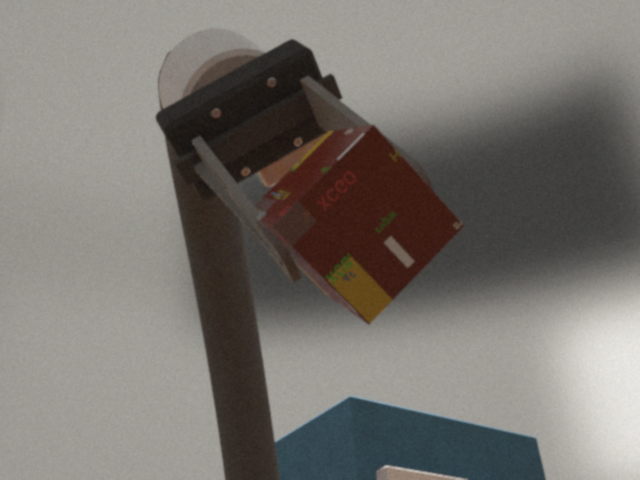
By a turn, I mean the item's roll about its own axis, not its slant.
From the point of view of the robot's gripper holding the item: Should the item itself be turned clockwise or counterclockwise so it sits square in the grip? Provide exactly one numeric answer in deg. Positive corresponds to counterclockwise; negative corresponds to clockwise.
15
